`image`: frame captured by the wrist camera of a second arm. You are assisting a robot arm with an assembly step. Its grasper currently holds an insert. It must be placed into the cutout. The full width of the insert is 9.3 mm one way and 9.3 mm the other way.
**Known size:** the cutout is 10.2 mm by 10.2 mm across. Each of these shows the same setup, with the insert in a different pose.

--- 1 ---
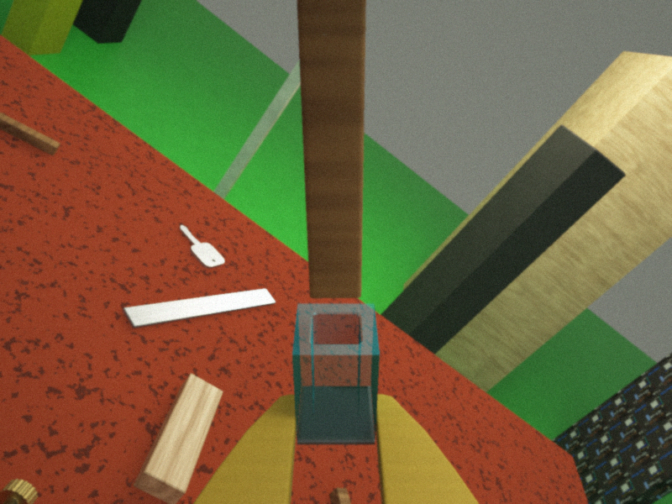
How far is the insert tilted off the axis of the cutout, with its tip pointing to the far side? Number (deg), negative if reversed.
0

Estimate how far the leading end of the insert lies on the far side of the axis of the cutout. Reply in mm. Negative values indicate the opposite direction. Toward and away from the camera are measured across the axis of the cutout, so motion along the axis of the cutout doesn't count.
-4.7

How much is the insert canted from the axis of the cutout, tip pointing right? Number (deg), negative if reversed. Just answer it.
1

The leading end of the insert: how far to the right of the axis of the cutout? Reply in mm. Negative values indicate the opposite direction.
-0.1

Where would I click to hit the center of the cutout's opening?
[336, 327]

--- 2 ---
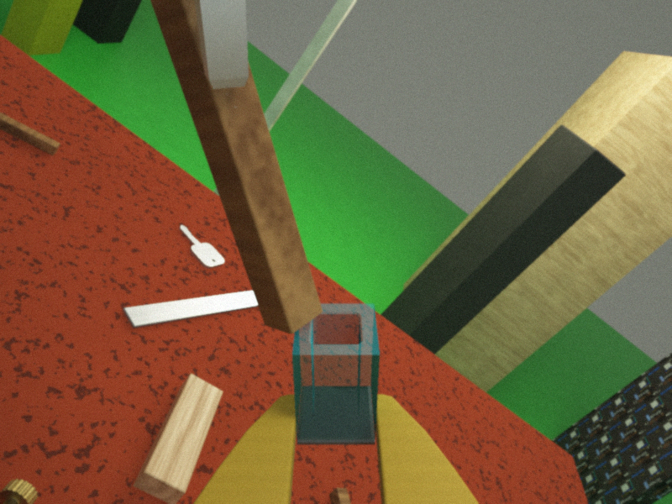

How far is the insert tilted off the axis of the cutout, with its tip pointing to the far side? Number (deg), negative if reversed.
-8

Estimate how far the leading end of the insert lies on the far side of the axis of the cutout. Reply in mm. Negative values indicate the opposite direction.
1.6

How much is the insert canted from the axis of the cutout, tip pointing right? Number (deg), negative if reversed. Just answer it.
14

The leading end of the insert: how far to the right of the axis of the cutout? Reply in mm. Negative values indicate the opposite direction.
-8.8

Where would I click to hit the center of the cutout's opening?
[336, 327]

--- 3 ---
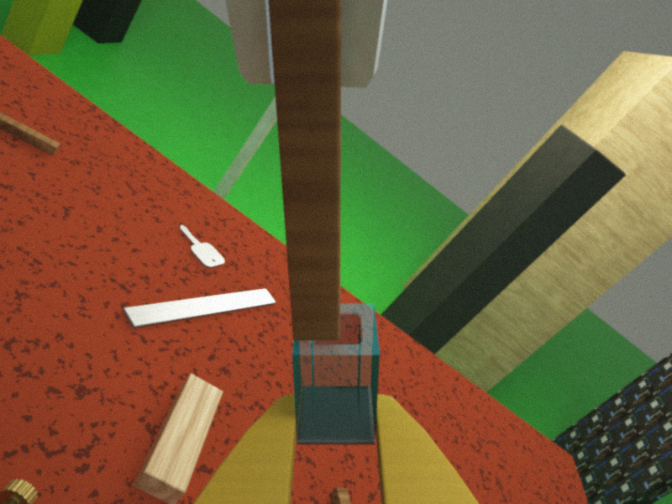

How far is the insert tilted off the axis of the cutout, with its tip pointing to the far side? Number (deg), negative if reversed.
7

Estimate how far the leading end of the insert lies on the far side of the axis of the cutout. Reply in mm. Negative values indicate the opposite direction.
-1.6

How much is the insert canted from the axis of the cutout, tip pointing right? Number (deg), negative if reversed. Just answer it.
0

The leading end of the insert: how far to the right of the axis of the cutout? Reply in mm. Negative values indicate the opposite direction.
-3.9

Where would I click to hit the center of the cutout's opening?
[336, 327]

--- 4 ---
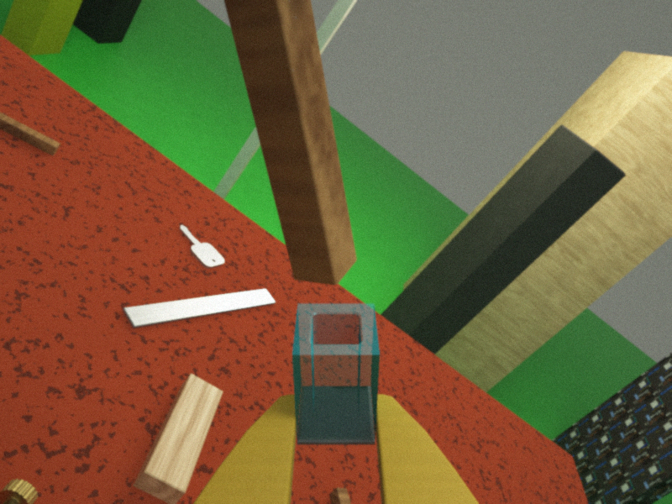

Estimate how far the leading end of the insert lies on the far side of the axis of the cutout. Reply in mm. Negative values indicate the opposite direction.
-2.2

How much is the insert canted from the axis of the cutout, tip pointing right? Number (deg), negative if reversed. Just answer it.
10

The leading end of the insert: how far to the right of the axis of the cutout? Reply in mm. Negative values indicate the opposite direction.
-2.0

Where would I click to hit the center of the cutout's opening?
[336, 327]

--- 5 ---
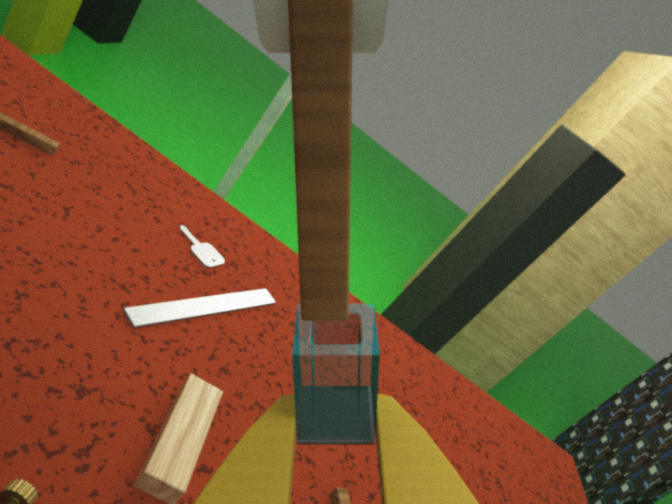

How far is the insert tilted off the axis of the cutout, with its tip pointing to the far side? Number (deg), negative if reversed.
0

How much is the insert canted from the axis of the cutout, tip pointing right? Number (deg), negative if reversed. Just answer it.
0

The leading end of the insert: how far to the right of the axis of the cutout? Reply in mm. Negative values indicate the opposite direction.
-2.2

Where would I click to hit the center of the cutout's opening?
[336, 327]
